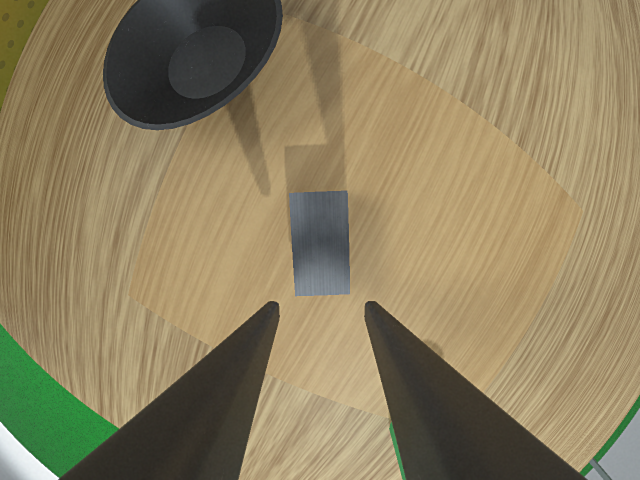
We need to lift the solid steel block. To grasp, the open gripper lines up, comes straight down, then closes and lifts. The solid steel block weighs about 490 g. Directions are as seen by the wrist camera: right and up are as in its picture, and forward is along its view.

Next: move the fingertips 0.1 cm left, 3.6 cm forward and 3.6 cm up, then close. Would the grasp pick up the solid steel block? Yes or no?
Yes

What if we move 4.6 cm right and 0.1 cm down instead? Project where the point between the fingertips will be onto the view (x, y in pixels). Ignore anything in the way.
[411, 311]

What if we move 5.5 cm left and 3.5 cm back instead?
[185, 327]
